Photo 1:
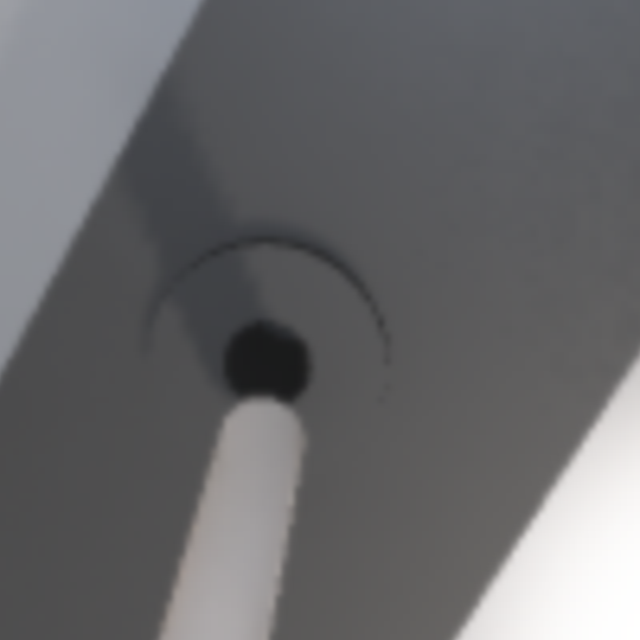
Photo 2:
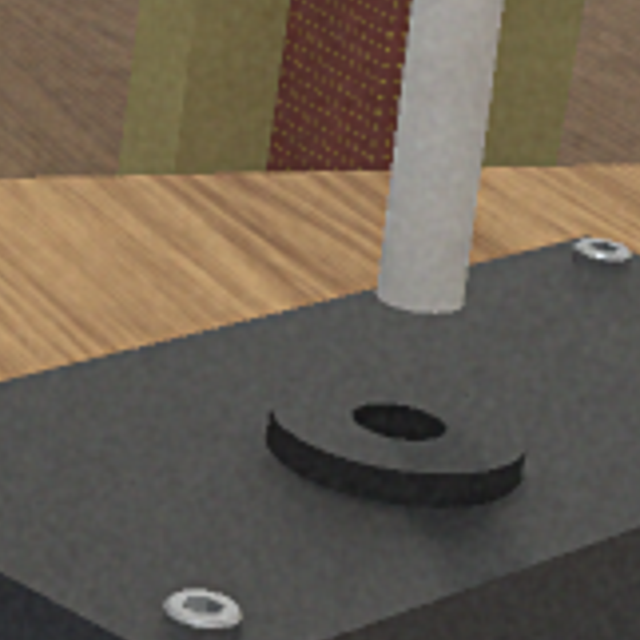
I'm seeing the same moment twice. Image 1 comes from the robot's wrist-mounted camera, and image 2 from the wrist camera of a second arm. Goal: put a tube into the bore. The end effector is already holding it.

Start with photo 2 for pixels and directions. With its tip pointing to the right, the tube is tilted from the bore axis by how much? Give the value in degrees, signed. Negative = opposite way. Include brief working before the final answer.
Tip at (419, 298)
10 mm back along its center line: (436, 167)
If it were straight, that would be at (440, 168)
The difference has a component of 4.4 px to the left
At about 14.05 px/mm, that's 4.4 / 14.05 = 0.3 mm
Its back end leans asin(0.3 / 10) = 2° that way, so its tip points to the right
So: 2
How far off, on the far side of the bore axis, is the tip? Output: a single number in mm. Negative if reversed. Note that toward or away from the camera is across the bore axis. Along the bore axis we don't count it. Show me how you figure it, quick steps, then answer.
Photo 2: tip at (419, 298), bore at (398, 421)
Photo 1: tip at (262, 440), bore at (267, 365)
Let g be the gap along the axis, d the offset away from photo 2's camera, and s the offset to the right in photo 2
s ≈ 0.1 mm
In photo 2 it looks 9.1 mm out along the axis: 0.93 g + 0.36 d = 9.1
In photo 1 it looks 5.3 mm out along the axis: 0.24 g + 0.86 d + 0.45 s = 5.3
Solving: g = 8.3 mm, d = 3.8 mm
So: 3.8
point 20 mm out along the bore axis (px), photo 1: (241, 430)
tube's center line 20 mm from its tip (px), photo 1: (244, 515)
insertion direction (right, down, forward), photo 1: [0.03, -0.42, 0.91]
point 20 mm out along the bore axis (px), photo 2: (441, 160)
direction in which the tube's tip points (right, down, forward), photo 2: [-0.08, 0.95, 0.32]
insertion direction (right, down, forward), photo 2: [-0.11, 0.94, 0.33]
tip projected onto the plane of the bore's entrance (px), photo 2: (402, 403)
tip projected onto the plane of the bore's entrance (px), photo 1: (272, 413)
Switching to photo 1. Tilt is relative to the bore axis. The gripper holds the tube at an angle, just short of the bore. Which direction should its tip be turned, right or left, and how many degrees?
Right, 2 degrees
